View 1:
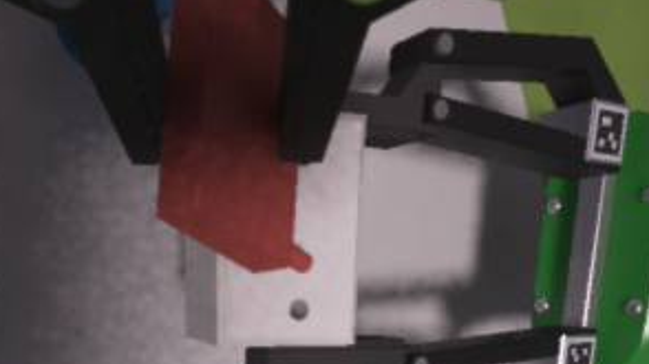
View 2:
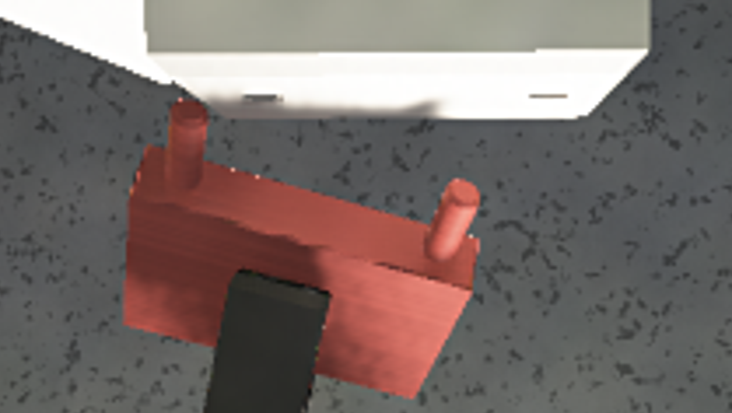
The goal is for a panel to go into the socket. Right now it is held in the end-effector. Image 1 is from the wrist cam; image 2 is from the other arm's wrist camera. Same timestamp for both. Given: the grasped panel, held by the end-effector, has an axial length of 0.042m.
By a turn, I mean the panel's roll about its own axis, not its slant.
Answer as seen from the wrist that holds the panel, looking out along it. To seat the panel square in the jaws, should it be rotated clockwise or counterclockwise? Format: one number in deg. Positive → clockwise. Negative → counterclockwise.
-5
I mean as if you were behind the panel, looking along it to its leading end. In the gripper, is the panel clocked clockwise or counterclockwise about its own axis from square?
clockwise
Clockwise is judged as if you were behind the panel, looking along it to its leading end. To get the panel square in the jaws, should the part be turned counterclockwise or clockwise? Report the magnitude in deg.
counterclockwise, 5°
